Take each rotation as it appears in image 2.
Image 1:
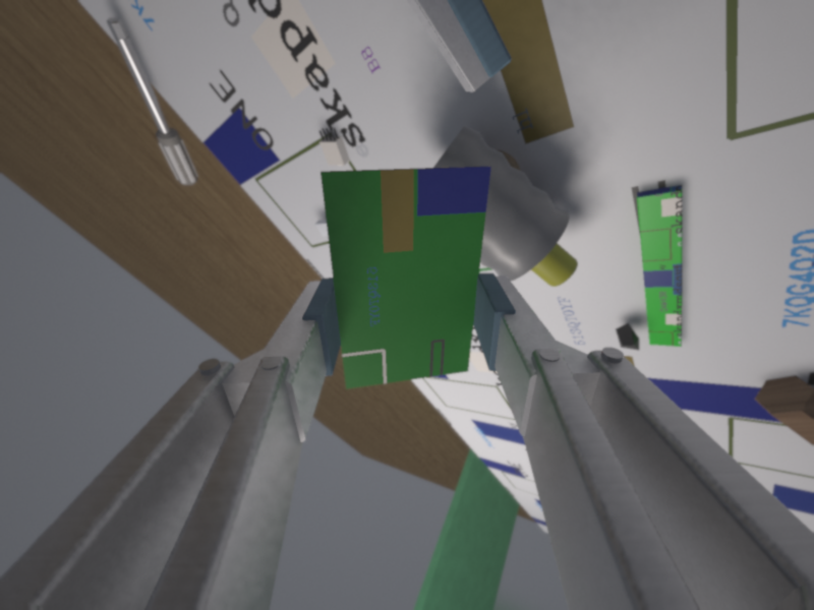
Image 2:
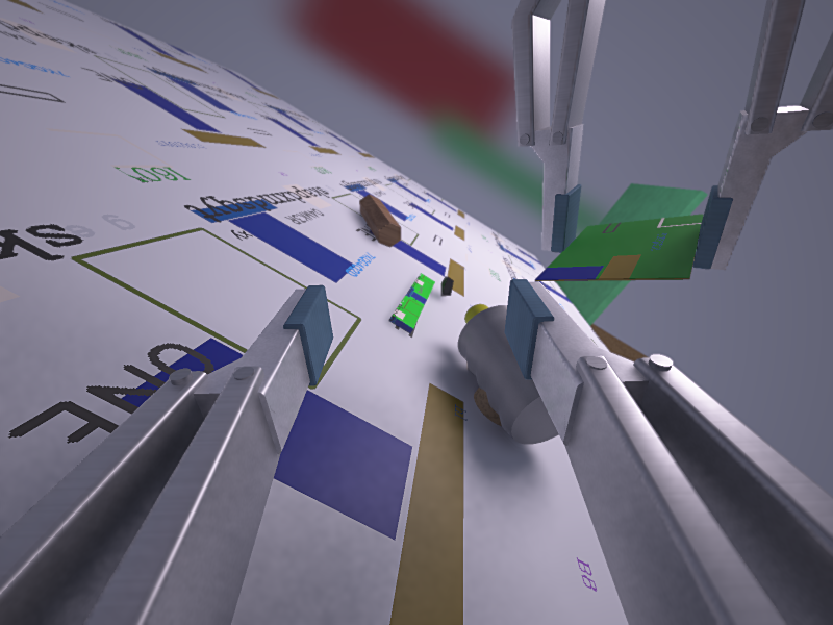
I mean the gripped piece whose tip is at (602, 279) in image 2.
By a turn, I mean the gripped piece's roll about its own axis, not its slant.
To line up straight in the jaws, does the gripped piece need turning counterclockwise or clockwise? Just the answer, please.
clockwise

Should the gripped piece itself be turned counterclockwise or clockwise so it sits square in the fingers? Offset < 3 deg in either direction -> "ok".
clockwise
